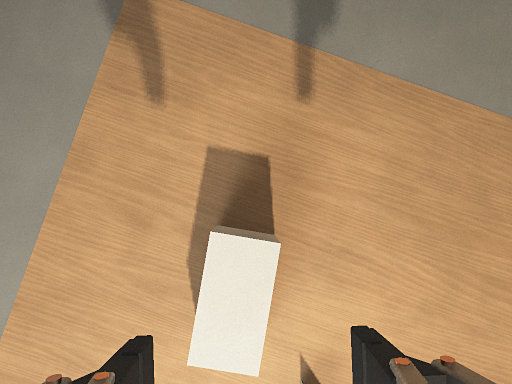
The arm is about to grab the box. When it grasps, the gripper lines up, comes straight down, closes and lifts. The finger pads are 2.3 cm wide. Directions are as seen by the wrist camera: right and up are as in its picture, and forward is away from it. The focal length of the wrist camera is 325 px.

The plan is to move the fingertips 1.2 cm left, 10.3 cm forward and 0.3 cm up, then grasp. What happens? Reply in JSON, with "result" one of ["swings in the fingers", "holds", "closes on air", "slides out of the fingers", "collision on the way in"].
{"result": "holds"}

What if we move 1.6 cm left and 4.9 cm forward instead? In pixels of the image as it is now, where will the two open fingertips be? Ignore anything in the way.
[153, 320] and [299, 313]

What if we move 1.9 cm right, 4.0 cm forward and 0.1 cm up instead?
[212, 326] and [365, 319]
